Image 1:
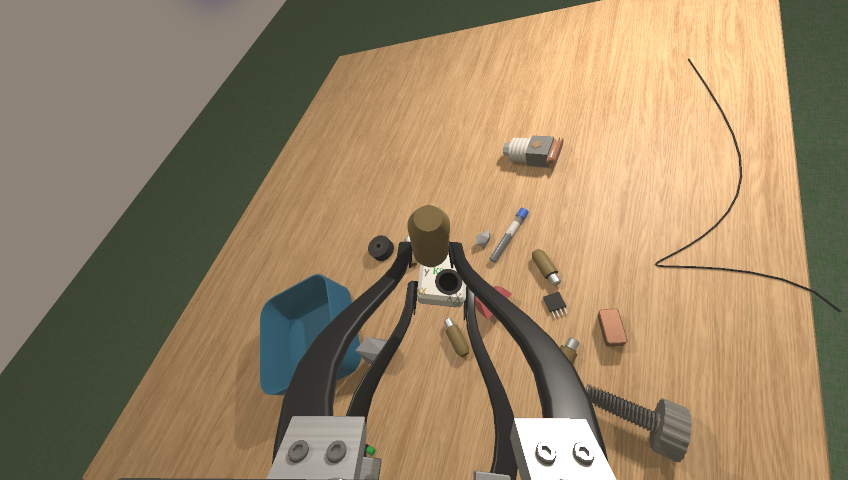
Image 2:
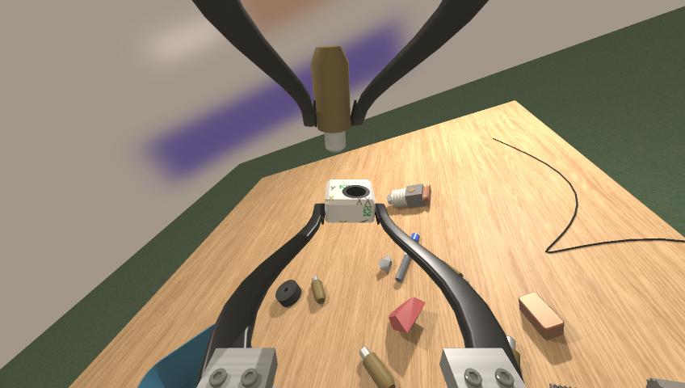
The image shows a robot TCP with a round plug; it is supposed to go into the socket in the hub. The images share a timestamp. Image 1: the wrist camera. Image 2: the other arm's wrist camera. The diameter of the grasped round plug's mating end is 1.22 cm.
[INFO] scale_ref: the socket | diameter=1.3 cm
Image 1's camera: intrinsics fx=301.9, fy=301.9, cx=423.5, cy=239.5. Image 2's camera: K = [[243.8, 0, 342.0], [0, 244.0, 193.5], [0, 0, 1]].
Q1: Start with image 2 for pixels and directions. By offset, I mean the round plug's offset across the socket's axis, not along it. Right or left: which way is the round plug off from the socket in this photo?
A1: It's off to the left.

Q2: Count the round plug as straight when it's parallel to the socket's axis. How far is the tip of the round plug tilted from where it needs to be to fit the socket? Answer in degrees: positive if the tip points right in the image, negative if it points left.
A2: +3°

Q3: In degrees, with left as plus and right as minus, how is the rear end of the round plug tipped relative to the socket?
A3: +3°

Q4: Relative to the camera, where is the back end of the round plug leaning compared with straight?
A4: Toward the camera

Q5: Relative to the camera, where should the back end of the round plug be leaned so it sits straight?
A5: Away from the camera

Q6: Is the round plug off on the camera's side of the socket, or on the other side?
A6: the other side
